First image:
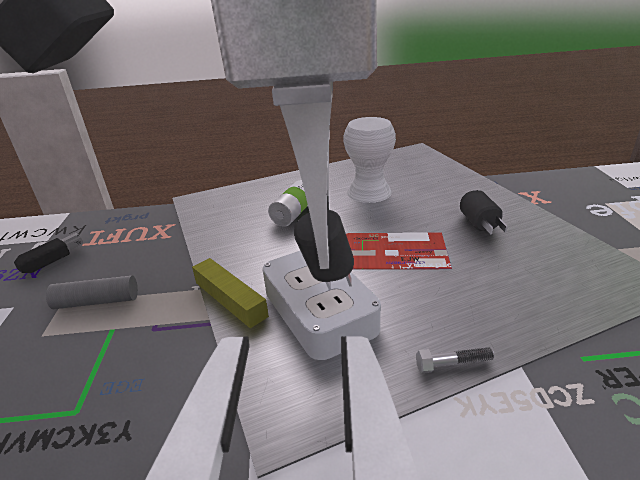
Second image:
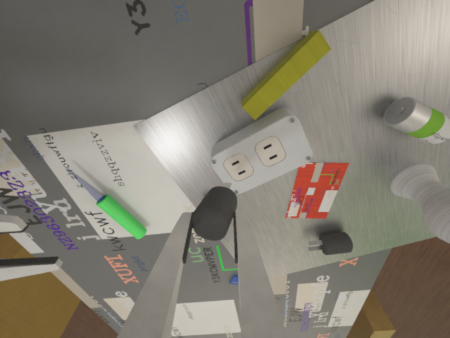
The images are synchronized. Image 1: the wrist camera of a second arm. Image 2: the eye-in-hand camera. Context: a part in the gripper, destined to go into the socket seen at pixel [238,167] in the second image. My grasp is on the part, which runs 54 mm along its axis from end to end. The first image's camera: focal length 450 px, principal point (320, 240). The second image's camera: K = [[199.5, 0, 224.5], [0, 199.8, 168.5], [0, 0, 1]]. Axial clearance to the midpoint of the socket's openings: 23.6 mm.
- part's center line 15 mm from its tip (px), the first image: (334, 269)
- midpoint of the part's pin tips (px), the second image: (228, 189)
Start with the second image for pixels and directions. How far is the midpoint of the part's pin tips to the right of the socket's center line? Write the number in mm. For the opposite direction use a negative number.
-11
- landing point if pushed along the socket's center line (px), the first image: (341, 313)
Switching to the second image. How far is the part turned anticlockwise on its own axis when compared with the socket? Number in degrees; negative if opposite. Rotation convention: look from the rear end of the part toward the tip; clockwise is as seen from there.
-30
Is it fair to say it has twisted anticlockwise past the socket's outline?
No
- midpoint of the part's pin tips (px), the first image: (340, 284)
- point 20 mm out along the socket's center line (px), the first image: (328, 278)
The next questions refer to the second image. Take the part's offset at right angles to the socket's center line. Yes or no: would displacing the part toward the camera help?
Yes
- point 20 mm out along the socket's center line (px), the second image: (240, 180)
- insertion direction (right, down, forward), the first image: [0.06, 0.84, 0.54]
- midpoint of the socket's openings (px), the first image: (329, 302)
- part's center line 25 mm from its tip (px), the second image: (220, 203)
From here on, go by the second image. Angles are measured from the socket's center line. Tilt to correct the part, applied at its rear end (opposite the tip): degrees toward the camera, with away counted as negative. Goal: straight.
-13°
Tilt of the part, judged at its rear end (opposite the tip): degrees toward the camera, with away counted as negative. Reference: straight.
13°
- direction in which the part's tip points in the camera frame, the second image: [0.26, -0.35, 0.90]
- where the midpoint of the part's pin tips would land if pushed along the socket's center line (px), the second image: (227, 174)
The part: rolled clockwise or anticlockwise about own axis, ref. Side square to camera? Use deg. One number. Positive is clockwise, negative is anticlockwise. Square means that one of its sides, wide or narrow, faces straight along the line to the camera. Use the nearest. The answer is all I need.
-25
